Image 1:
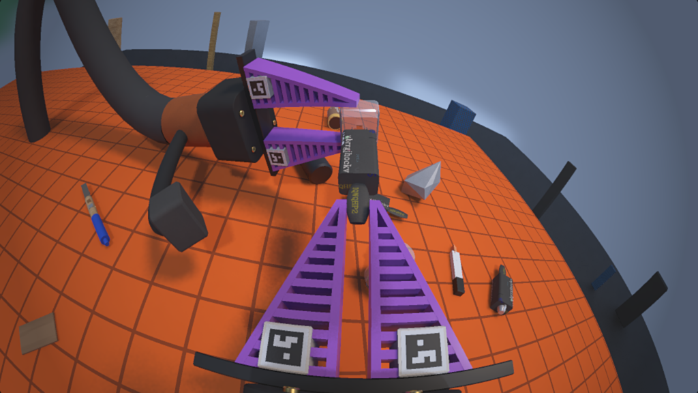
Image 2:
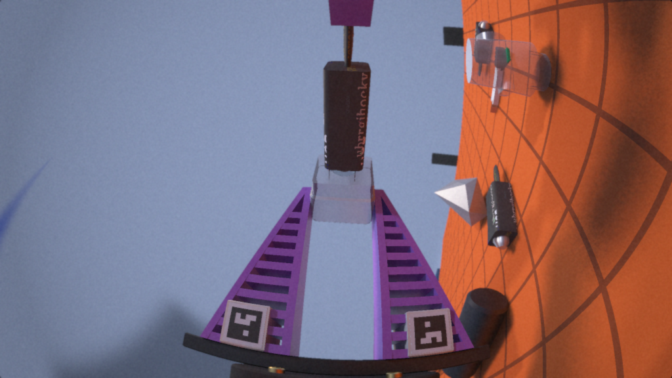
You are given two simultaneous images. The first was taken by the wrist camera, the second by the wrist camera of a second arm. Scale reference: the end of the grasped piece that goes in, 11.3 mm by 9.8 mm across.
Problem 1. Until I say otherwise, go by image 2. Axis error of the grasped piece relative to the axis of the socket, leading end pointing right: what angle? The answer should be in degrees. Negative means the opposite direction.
0

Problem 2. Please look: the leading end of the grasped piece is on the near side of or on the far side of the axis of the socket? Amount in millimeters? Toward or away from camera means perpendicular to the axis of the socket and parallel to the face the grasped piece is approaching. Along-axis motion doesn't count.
0.0 mm

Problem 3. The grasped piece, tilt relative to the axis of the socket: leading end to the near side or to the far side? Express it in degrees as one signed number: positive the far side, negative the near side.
0

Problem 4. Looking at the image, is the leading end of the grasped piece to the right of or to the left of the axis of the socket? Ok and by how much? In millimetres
0.0 mm
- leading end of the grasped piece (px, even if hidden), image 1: [359, 134]
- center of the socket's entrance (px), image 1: [359, 134]
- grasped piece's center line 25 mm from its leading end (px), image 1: [358, 157]
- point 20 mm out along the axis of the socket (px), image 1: [359, 152]
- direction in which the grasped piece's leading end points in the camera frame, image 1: [0.04, -0.74, 0.67]
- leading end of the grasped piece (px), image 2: [344, 168]
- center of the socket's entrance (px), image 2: [344, 168]
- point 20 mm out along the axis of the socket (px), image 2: [345, 130]
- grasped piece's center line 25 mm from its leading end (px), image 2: [345, 119]
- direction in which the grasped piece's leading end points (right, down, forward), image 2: [-0.01, 0.77, 0.64]
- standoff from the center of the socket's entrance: 0.2 mm
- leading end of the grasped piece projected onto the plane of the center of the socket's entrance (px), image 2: [344, 168]
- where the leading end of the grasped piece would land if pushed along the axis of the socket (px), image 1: [359, 134]
